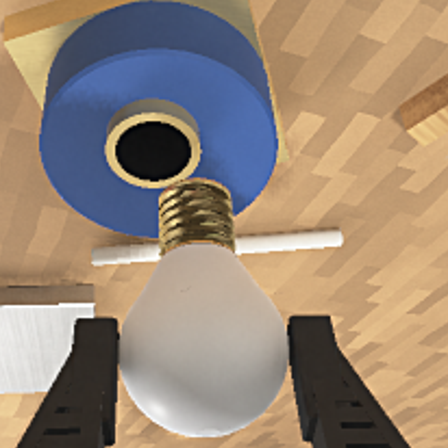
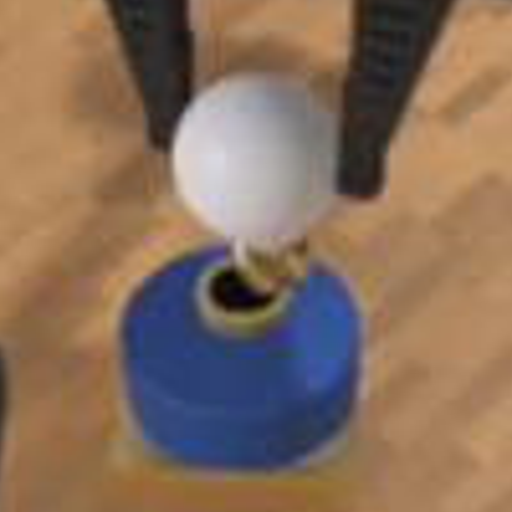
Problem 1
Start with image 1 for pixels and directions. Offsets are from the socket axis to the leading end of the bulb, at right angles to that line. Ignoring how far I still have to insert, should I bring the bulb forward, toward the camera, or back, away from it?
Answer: I should bring it forward.

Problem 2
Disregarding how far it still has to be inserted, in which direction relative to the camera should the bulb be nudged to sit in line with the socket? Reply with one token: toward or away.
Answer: toward

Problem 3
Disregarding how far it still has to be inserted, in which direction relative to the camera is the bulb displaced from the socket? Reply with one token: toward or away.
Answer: away

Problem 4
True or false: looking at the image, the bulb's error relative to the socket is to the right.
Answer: True

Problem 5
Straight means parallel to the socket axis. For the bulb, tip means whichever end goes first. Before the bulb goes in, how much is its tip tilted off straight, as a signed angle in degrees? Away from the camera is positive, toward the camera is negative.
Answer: -12°

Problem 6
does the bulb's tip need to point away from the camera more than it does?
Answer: yes

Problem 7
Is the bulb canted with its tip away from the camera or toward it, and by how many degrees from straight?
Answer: Tip toward the camera, 12°
